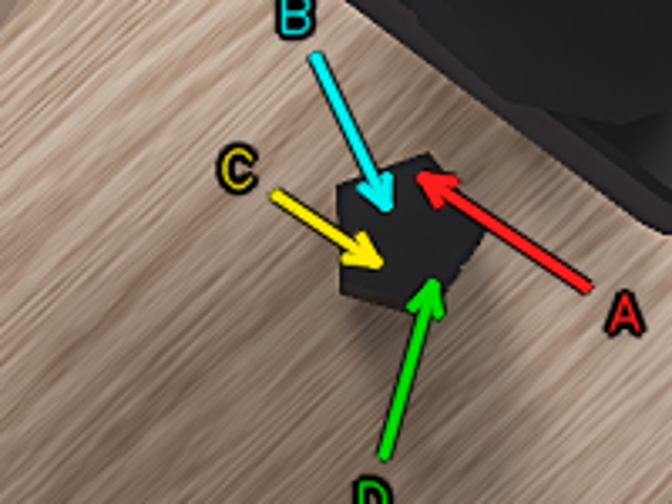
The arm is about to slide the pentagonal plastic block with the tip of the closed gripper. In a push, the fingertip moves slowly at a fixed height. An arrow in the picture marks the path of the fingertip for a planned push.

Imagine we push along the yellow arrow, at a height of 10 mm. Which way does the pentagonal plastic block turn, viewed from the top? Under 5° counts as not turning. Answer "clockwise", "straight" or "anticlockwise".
anticlockwise
